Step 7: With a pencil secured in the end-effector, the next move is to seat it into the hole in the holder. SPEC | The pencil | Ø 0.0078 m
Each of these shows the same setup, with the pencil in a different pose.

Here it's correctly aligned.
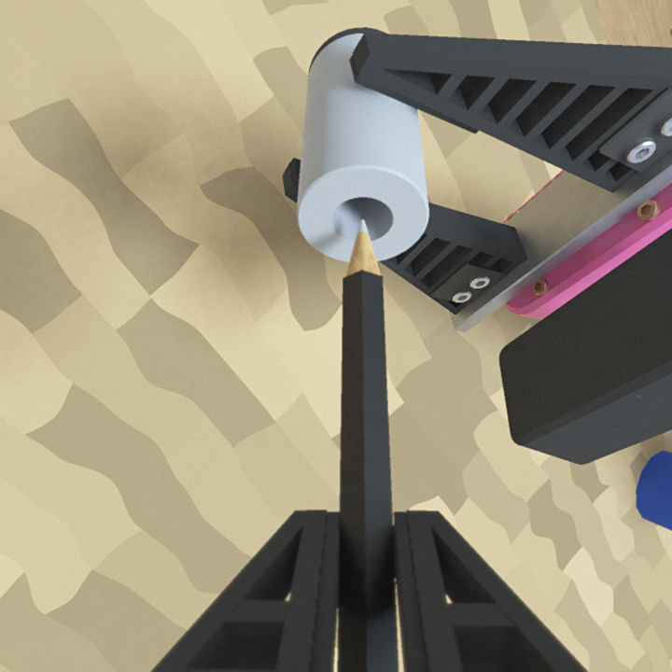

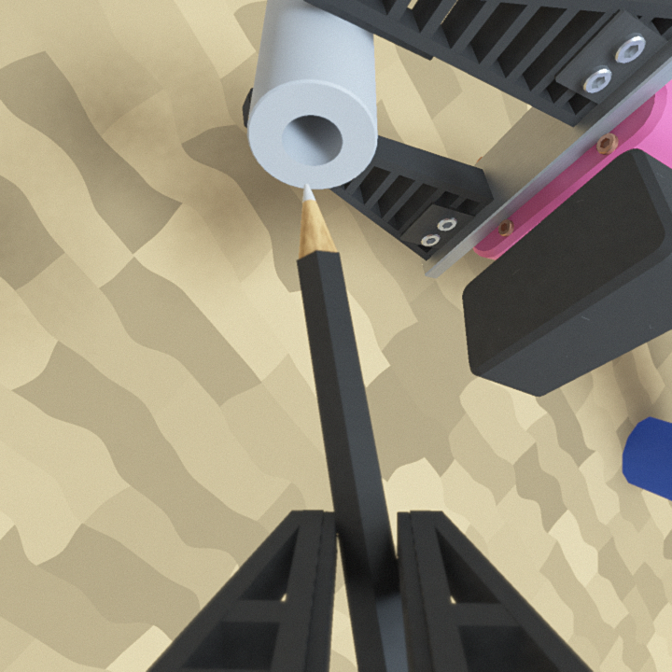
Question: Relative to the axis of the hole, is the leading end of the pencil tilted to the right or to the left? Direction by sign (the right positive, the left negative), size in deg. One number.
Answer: -11
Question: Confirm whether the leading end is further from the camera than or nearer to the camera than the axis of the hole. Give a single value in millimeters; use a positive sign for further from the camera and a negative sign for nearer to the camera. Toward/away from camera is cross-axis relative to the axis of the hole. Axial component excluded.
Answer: -3.7
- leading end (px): x=306, y=185
